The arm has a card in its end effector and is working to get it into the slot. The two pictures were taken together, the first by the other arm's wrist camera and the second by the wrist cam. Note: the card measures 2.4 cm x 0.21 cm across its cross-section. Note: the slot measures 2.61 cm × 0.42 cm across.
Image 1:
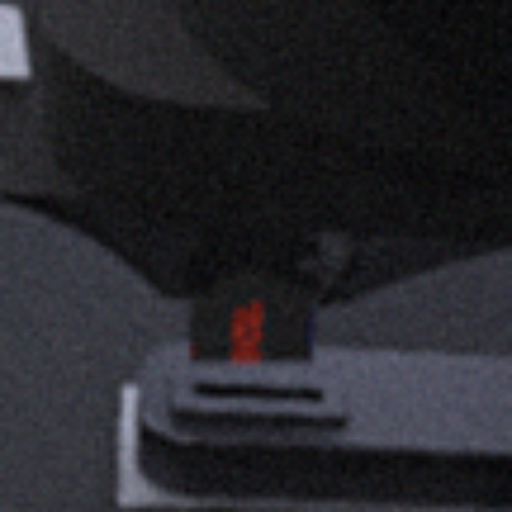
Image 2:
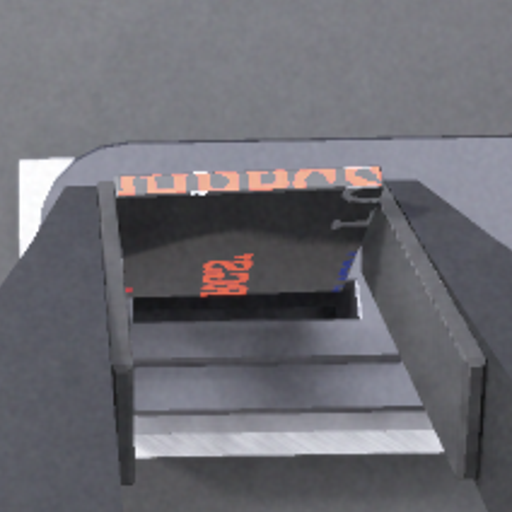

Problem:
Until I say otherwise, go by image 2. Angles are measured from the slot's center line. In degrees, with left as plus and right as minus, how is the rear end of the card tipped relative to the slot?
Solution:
+4°
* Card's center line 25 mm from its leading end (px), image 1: (255, 248)
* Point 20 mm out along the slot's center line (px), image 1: (269, 309)
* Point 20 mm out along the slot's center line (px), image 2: (268, 255)
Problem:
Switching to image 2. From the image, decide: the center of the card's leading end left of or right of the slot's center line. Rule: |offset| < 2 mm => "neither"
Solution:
Left
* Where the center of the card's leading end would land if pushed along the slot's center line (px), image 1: (246, 391)
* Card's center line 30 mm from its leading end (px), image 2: (246, 188)
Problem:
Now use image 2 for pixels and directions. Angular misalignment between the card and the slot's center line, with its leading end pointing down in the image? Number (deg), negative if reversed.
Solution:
3
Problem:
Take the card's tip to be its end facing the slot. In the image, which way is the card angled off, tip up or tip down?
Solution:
Tip down
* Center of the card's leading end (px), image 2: (231, 285)
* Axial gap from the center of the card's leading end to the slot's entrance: 7 mm
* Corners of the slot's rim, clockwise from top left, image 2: (131, 285), (355, 281), (359, 317), (133, 321)
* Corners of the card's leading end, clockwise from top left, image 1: (188, 358), (310, 358), (311, 364), (189, 364)
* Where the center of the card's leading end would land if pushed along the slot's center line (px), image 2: (224, 301)
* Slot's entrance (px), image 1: (258, 392)
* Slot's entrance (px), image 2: (245, 301)
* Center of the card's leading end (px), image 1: (250, 361)
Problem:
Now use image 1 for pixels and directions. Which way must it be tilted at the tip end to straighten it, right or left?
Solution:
left
